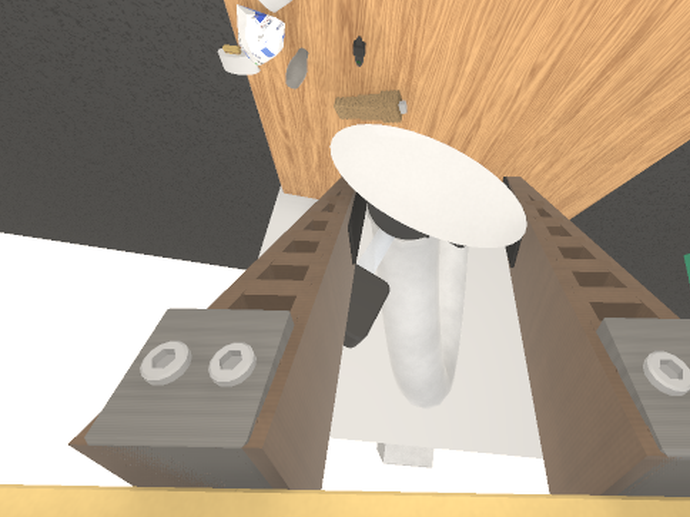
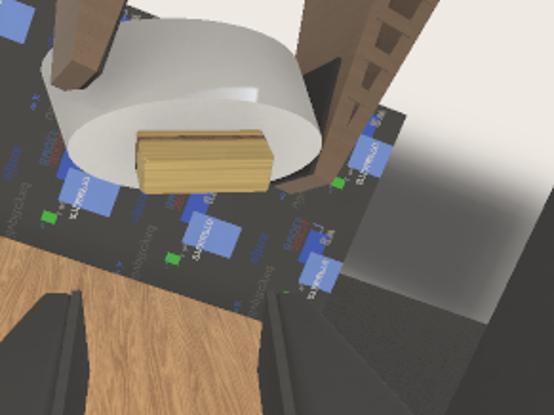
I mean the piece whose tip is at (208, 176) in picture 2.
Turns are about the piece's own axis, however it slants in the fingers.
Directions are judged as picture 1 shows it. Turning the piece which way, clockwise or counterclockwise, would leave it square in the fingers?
Counterclockwise

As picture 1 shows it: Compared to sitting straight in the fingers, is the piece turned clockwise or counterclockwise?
Clockwise

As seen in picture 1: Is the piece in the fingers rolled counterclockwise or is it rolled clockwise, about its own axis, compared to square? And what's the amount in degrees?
Clockwise, 26 degrees
